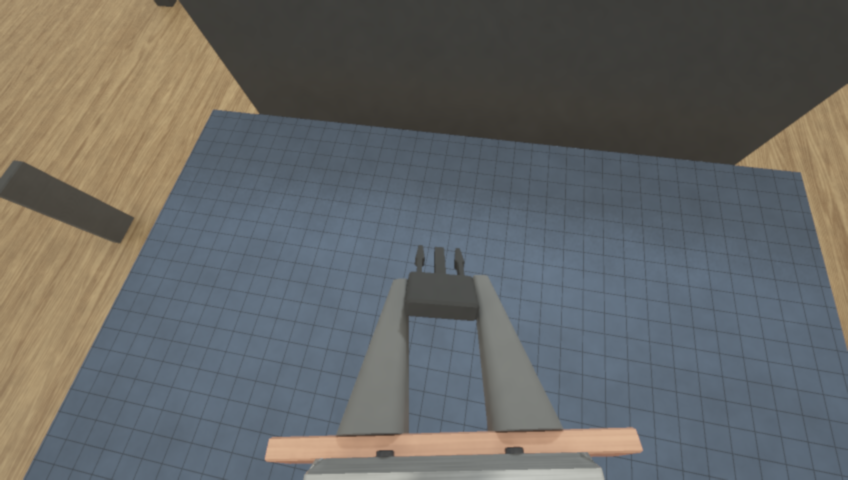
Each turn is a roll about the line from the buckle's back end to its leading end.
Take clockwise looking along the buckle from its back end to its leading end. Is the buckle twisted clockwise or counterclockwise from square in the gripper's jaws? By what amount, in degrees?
clockwise, 9 degrees
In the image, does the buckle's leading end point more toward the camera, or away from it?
away
